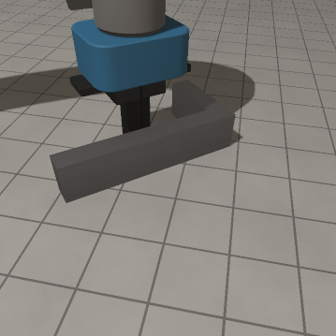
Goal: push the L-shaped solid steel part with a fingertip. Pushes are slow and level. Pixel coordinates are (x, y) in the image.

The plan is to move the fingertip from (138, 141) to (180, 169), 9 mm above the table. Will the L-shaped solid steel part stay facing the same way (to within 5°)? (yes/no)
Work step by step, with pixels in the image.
In the image, it goes mostly right.
The center of mass is at (164, 137). Projected to the push's height, it's at (164, 144).
The push's line passes below the center of mass.
Pushing right, below the center of mass, turns it counterclockwise.
Answer: no
